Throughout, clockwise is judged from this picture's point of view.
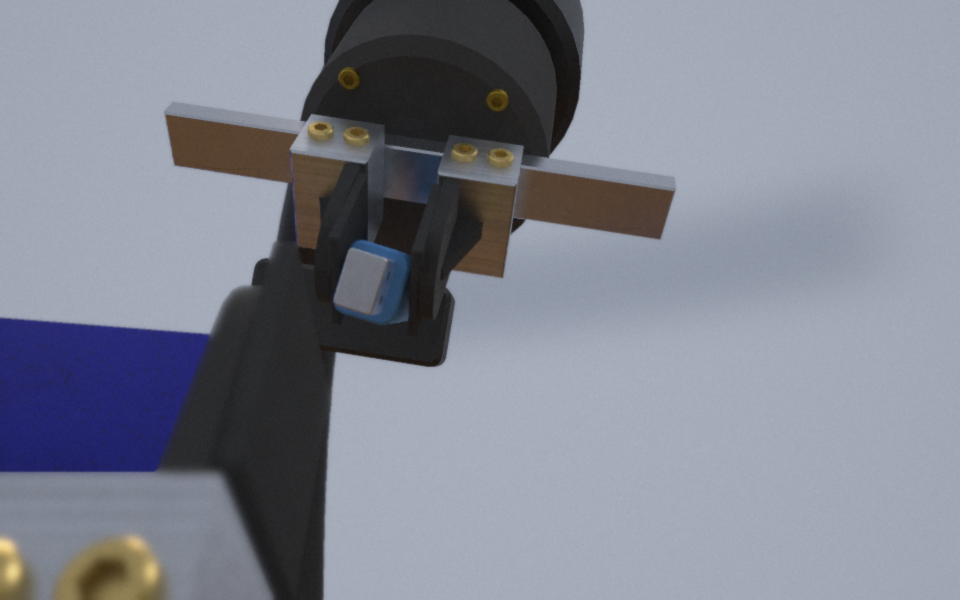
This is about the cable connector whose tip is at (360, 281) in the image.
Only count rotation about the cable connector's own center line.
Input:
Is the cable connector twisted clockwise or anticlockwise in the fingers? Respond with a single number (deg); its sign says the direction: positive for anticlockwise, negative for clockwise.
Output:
-8
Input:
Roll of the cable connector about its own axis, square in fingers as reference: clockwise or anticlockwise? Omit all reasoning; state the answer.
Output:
Clockwise
